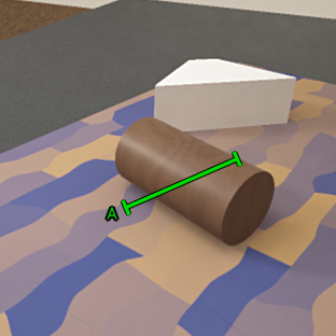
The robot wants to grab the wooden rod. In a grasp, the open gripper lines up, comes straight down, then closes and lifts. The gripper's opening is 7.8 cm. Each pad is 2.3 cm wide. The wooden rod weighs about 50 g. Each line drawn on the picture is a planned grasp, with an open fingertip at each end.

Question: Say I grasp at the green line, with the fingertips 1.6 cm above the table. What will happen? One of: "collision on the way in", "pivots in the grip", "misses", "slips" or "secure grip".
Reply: secure grip
